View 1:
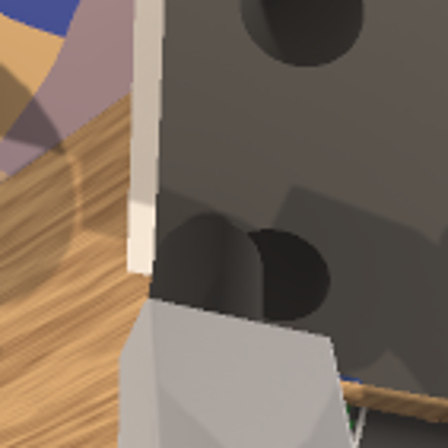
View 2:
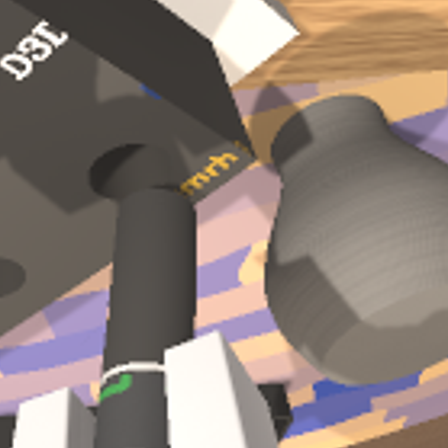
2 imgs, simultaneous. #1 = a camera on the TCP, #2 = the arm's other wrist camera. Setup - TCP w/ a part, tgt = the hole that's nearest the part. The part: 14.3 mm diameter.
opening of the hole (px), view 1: [274, 276]
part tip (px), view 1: [207, 265]
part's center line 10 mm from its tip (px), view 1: [204, 303]
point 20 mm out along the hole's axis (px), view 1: [240, 368]
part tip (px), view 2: [157, 214]
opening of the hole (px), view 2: [130, 172]
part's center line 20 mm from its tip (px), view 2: [152, 305]
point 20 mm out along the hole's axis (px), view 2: [152, 266]
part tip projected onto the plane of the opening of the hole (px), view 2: [153, 197]
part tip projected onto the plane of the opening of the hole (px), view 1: [214, 250]
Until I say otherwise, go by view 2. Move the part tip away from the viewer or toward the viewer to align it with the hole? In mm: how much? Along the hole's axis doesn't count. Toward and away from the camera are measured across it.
8.4 mm toward
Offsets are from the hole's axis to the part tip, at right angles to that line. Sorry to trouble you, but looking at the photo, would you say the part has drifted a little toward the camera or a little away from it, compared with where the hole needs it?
away
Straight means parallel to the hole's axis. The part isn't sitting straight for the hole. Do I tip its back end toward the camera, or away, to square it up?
Away
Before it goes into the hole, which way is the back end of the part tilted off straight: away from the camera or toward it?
The back end is tilted 6° toward the camera.
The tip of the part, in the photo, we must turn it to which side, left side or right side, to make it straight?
left
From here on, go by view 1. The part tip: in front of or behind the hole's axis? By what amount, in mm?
0.4 mm in front
